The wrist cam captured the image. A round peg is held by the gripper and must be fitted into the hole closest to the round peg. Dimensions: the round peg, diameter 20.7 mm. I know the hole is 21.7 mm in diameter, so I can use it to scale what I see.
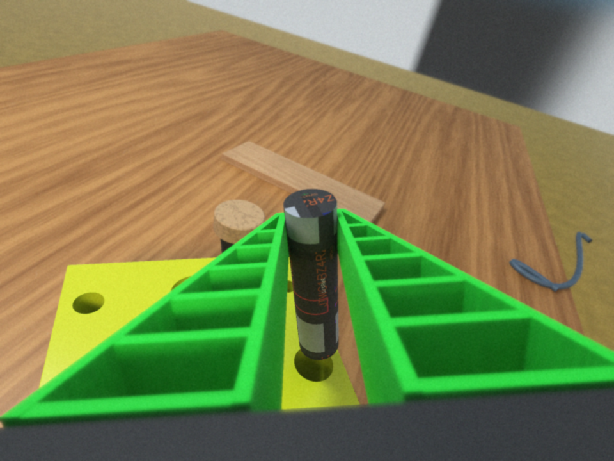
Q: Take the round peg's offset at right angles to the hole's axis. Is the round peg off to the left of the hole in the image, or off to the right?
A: It's off to the left.
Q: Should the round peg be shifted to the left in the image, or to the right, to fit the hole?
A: It should be shifted to the right.
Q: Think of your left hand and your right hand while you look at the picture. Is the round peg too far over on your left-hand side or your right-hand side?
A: It's too far over on the left-hand side.
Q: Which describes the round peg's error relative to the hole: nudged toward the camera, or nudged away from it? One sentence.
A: It's nudged away from the camera.
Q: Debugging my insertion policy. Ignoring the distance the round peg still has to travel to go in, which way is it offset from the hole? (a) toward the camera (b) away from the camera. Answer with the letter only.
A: b
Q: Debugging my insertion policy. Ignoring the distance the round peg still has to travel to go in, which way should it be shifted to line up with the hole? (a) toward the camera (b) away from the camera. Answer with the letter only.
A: a
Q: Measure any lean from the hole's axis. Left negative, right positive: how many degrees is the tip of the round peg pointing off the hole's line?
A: 14.6°
